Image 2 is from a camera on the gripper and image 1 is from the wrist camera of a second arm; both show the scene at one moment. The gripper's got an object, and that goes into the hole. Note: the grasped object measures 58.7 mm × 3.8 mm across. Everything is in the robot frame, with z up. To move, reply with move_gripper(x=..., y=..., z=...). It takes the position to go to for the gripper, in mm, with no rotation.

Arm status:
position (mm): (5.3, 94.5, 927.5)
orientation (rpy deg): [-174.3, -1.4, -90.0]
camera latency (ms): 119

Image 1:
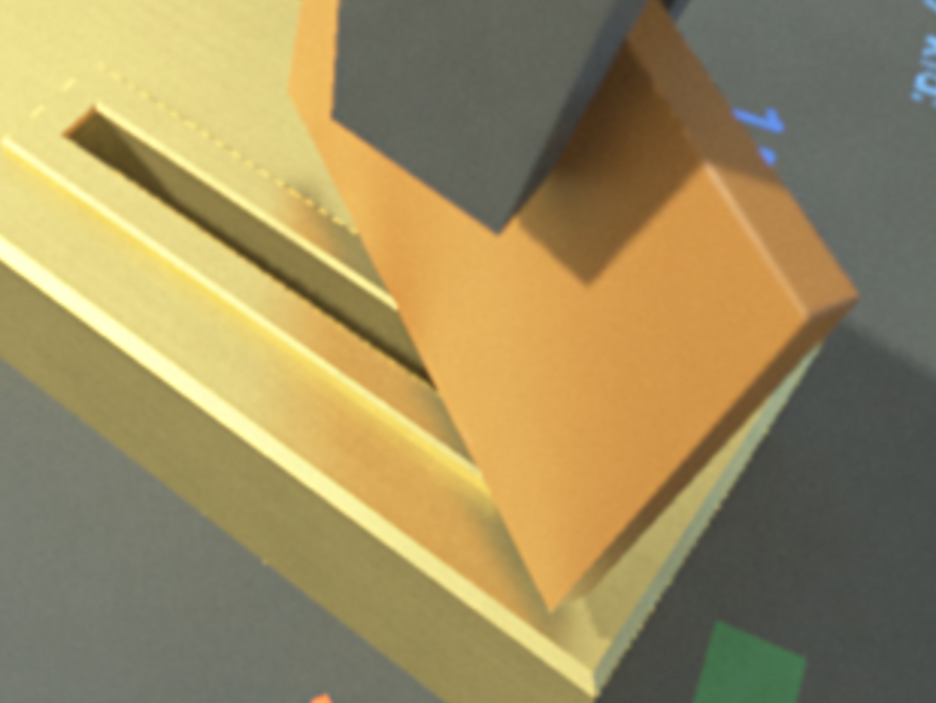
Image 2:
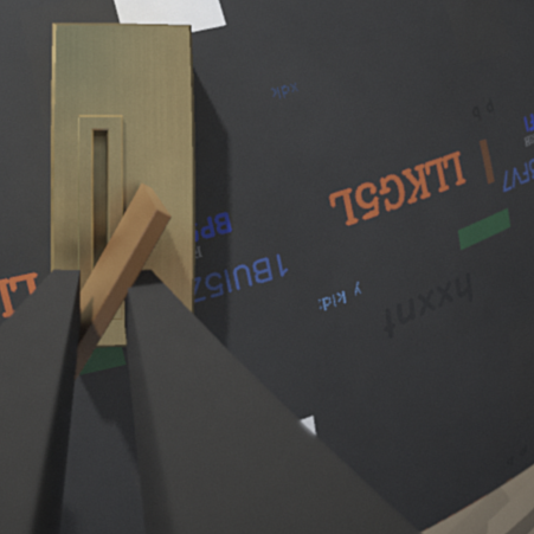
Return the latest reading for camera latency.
119 ms
